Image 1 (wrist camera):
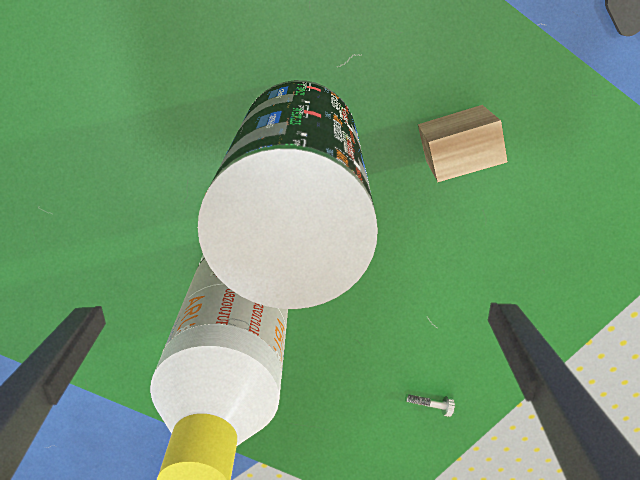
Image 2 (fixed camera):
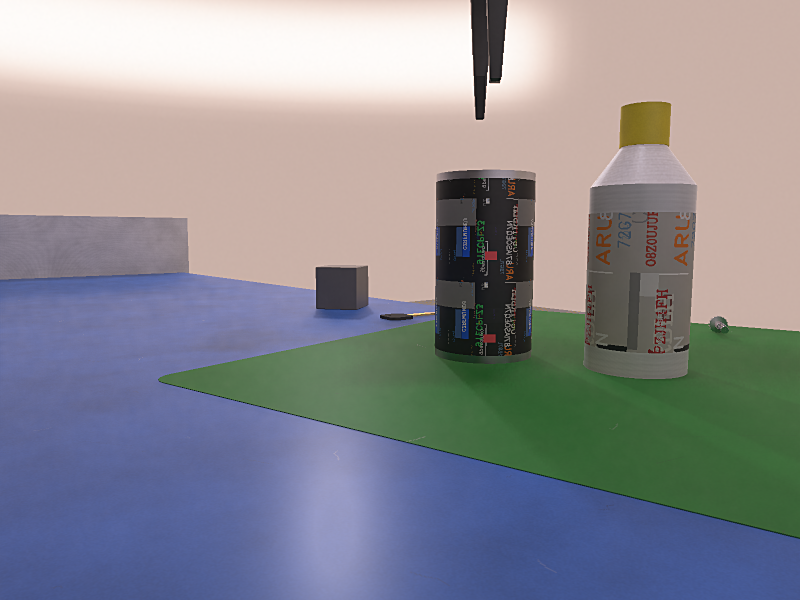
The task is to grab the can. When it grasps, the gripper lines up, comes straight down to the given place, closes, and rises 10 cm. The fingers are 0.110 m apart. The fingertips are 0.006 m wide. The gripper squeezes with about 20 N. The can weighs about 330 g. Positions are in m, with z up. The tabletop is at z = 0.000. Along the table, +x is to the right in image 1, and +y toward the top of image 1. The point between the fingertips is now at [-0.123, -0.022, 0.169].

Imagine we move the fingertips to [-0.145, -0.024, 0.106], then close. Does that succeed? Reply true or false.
true

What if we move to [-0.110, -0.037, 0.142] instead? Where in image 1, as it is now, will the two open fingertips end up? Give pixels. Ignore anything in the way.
[182, 301] and [498, 298]

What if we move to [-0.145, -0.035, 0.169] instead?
[41, 350] and [409, 347]

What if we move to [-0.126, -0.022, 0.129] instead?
[139, 247] and [449, 244]
